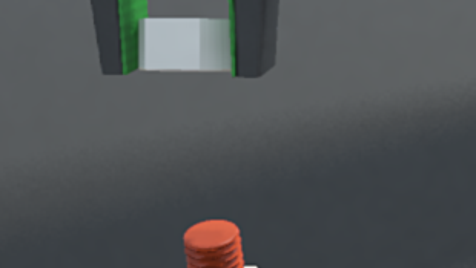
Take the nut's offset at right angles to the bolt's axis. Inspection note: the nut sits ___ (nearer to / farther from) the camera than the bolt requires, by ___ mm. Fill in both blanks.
Farther from, 1.7 mm
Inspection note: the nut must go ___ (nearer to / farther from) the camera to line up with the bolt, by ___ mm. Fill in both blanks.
Nearer to, 1.7 mm
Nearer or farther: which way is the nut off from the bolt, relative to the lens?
Farther
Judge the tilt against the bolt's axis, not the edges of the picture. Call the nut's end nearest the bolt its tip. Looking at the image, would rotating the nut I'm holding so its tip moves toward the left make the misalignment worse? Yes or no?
Yes
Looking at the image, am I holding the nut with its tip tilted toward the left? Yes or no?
Yes
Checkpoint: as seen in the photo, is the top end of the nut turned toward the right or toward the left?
right
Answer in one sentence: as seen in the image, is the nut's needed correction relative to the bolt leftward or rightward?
Its needed correction is leftward.
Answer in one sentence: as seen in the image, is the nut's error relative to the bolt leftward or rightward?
Its error is rightward.
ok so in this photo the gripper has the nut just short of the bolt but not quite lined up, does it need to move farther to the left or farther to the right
farther to the left
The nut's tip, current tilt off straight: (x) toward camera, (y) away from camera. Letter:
x
